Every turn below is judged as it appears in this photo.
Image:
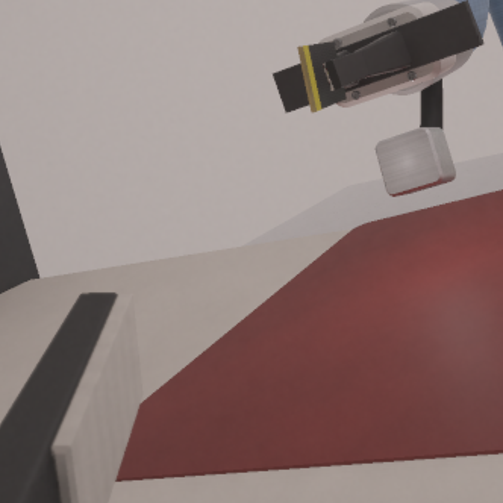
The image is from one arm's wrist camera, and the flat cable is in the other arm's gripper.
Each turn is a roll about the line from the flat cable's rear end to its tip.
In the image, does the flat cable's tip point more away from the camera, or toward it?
Toward

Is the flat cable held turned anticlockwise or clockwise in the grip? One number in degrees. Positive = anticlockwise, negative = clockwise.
-7
